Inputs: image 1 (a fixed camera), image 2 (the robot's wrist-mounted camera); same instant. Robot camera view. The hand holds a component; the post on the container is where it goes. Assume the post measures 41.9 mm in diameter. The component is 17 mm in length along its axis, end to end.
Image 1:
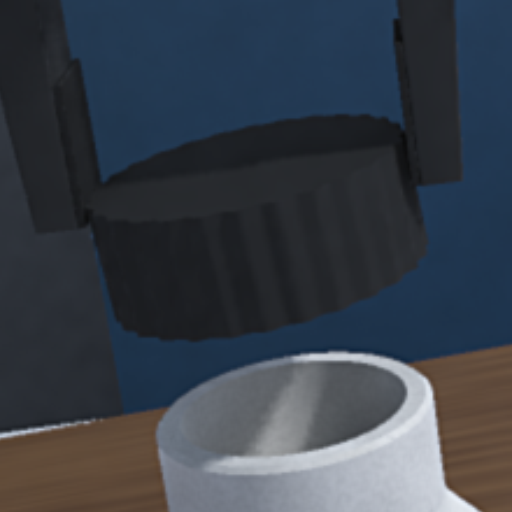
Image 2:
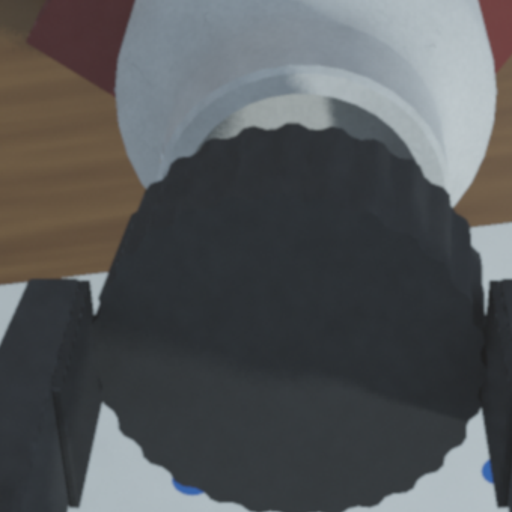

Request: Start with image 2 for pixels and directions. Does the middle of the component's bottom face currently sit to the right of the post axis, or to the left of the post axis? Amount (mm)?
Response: 0 mm
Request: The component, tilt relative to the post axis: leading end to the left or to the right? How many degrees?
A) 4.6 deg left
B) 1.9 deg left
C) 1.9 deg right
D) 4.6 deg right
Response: D
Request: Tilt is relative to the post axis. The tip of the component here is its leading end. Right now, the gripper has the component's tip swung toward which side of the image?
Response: Right
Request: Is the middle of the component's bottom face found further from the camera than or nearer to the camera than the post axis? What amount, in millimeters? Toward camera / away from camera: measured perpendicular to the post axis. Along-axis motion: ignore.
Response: 0 mm
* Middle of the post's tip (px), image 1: (294, 405)
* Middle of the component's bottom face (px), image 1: (272, 275)
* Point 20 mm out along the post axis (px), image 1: (275, 281)
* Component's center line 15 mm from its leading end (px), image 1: (249, 180)
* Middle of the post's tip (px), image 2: (303, 206)
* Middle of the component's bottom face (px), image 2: (300, 290)
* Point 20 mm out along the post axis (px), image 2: (302, 283)
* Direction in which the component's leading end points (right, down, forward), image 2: [0.08, -0.59, 0.81]
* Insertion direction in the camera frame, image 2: [0.00, -0.60, 0.80]
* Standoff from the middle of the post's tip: 21 mm
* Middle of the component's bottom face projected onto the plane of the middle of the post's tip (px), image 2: (302, 208)
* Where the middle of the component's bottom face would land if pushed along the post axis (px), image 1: (292, 406)
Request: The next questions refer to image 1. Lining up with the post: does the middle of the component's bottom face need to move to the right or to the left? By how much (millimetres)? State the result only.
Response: 0 mm
